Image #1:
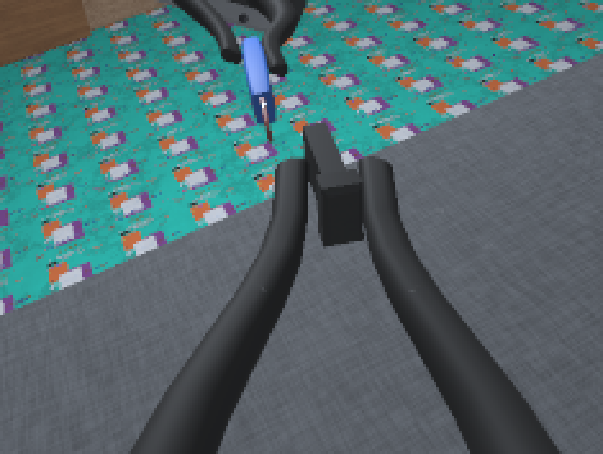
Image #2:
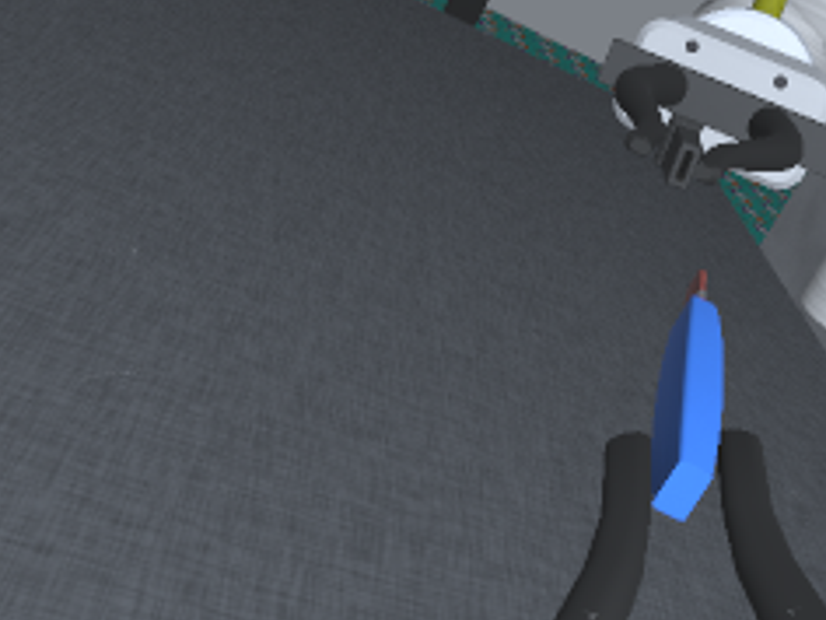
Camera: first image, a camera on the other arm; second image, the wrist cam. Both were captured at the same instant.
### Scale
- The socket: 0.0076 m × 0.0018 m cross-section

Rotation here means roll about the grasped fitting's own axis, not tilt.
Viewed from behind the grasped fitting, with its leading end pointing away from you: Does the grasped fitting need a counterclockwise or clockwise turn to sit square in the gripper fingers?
Counterclockwise
